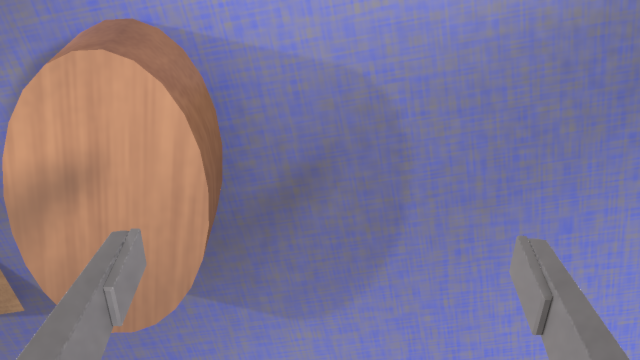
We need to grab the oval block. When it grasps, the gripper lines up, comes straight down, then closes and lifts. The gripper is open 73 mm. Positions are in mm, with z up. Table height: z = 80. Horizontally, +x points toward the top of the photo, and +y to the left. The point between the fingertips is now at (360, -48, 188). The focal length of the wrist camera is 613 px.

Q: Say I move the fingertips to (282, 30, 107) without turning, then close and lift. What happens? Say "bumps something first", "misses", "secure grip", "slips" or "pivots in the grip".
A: secure grip

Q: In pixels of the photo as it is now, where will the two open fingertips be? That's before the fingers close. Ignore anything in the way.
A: (29, 273) and (220, 277)

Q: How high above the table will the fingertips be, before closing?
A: 27 mm
